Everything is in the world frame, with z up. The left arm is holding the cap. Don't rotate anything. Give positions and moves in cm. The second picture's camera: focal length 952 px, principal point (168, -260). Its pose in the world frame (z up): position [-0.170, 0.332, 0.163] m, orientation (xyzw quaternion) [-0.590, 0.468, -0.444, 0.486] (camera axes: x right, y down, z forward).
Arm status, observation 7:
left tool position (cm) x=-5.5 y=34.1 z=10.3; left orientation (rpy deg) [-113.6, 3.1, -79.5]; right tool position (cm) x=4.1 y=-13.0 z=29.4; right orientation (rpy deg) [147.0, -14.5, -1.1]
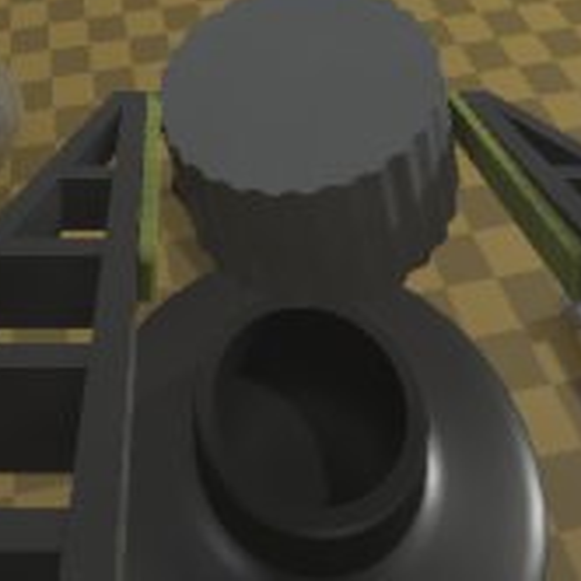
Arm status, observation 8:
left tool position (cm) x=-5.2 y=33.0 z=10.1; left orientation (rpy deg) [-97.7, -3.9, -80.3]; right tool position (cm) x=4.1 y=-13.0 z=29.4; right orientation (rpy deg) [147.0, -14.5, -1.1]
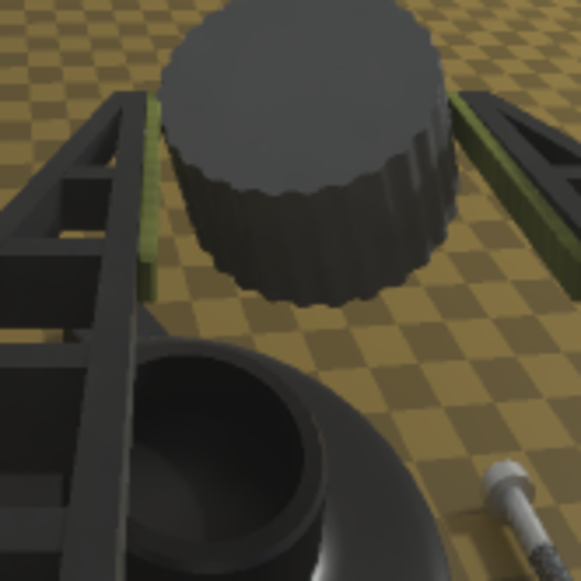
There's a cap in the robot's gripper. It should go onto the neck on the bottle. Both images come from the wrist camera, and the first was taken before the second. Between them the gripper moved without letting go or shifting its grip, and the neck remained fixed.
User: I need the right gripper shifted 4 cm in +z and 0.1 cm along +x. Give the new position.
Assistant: x=4.2 y=-13.0 z=33.4
